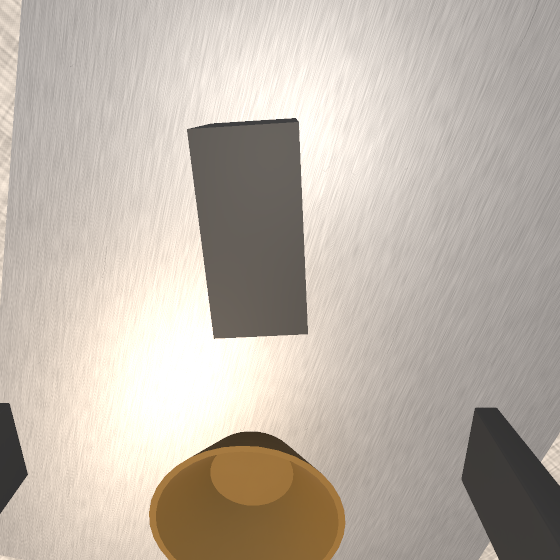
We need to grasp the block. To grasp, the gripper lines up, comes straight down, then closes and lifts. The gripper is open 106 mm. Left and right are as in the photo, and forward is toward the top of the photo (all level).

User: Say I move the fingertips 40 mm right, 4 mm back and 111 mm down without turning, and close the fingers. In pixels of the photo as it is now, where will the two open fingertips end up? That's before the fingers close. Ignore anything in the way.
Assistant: (235, 284) and (462, 285)

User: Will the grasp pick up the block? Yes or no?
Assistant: No

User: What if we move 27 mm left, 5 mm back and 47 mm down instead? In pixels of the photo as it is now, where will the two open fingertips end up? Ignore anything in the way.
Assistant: (18, 356) and (331, 358)
